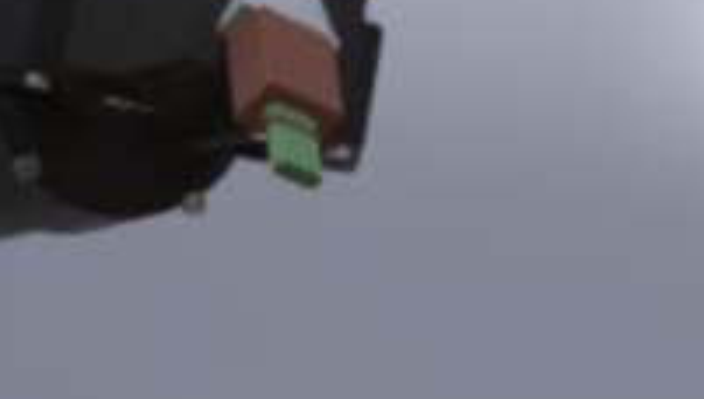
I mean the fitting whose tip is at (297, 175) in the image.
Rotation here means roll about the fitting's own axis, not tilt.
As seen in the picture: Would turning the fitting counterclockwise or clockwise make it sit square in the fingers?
counterclockwise
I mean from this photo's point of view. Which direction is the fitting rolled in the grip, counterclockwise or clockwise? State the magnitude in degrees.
clockwise, 13°
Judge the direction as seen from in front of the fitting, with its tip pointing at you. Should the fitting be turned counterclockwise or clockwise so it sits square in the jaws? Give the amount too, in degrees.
counterclockwise, 13°
